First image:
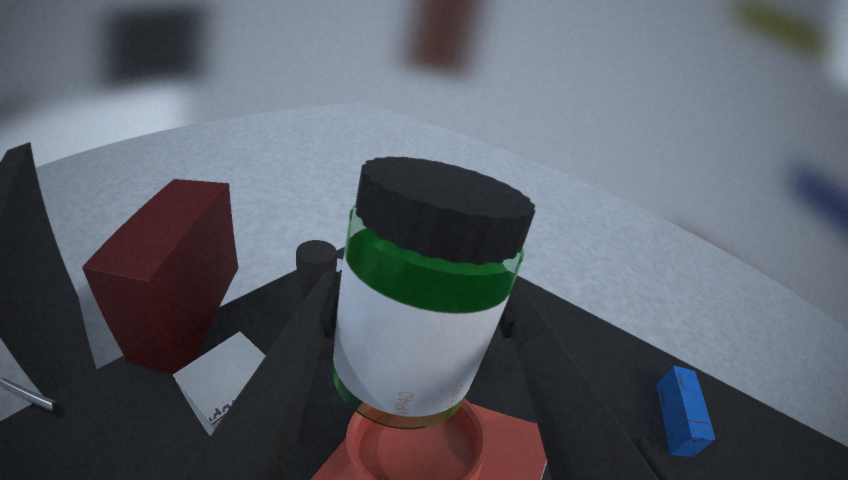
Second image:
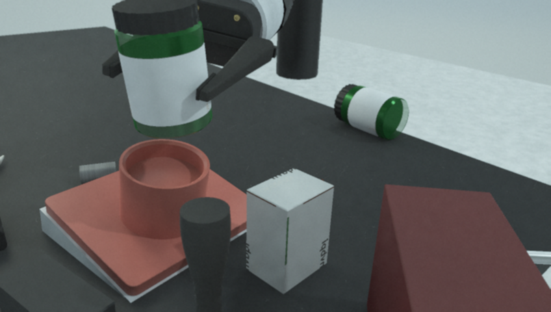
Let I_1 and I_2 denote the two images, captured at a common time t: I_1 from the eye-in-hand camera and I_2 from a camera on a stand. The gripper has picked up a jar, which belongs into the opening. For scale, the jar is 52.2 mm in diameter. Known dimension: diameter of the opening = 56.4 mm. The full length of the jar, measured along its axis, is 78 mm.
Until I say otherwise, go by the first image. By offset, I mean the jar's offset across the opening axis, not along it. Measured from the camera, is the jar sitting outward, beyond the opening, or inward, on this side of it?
Outward
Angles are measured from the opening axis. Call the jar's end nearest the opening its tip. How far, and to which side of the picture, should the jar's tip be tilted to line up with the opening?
12° to the right
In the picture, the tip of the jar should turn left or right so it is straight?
right
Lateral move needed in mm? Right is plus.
6.1 mm
